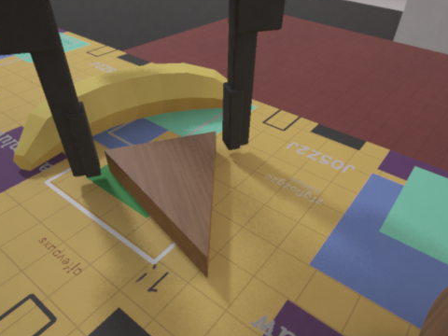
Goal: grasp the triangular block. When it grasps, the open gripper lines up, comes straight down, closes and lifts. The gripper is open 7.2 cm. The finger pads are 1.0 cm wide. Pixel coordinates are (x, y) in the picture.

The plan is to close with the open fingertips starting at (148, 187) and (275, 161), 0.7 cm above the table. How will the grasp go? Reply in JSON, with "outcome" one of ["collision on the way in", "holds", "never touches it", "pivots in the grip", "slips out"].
{"outcome": "collision on the way in"}
